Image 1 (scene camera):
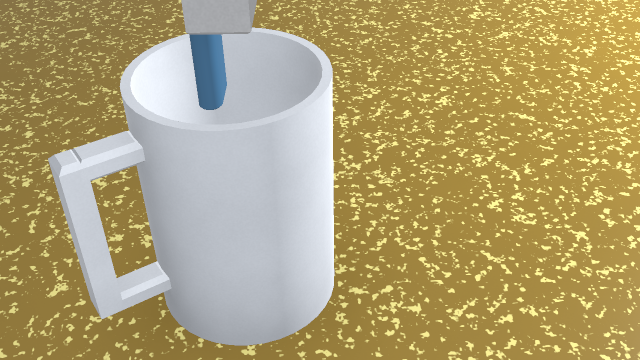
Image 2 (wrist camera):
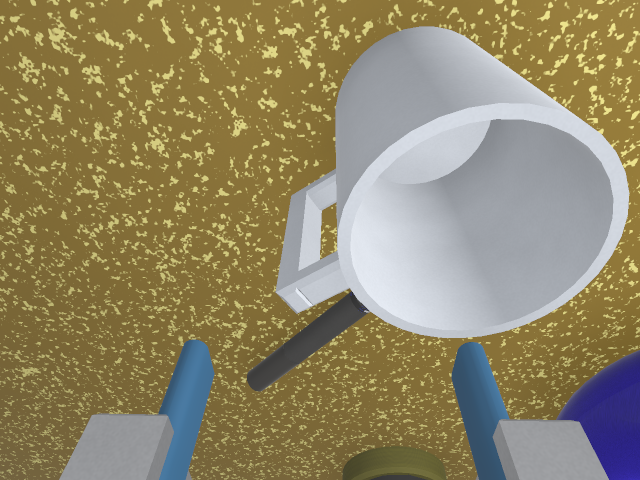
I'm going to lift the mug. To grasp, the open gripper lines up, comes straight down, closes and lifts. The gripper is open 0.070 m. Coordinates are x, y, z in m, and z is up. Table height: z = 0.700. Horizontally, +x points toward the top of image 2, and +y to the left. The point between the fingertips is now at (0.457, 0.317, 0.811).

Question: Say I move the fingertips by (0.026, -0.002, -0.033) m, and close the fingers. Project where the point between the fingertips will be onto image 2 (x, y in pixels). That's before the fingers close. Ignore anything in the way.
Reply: (339, 224)

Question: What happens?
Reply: It's held firmly, and lifts cleanly.

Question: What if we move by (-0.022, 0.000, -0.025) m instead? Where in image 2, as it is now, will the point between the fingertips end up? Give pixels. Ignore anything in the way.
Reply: (331, 345)

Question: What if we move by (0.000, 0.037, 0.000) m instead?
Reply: (204, 357)

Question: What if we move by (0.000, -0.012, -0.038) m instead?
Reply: (366, 276)

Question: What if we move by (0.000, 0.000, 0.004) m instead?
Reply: (331, 371)

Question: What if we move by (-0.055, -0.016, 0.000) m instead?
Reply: (374, 460)

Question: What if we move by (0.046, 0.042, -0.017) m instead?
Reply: (173, 189)

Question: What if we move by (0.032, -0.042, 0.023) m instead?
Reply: (545, 353)

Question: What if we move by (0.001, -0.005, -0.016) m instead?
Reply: (347, 318)
